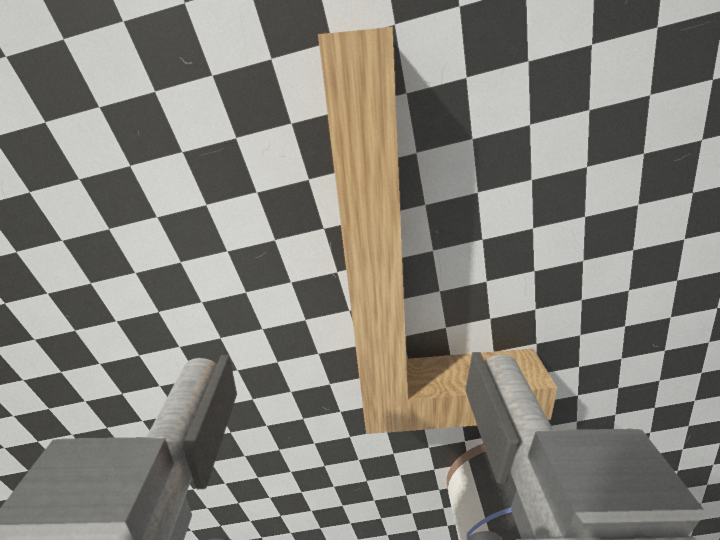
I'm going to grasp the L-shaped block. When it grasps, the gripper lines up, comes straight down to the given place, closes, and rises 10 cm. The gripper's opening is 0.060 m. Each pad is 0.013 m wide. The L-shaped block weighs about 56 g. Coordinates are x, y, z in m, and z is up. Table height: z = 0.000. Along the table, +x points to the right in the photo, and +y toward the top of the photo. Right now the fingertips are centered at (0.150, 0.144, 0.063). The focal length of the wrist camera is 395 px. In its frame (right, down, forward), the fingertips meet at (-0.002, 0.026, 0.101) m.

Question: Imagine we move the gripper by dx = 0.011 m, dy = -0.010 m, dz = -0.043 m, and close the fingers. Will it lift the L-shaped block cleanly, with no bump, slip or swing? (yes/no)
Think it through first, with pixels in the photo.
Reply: Open fingertips: (298, 309) and (462, 308)
Their height above the table: 0.020 m
Way in: clear.
The fingers overlap it by 0.004 m from their tips.
Width at the pads: 0.019 m
Once gripped, the pads press on it about 5° from head-on.
Weight: about 56 g
Center of mass: (406, 307), 0.013 m horizontally from the middle of where it's gripped
The pads can hold that.
Answer: yes

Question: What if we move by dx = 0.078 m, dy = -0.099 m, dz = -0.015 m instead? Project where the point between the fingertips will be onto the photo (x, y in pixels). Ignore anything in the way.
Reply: (542, 522)

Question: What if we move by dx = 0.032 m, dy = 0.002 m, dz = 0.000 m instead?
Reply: (475, 363)
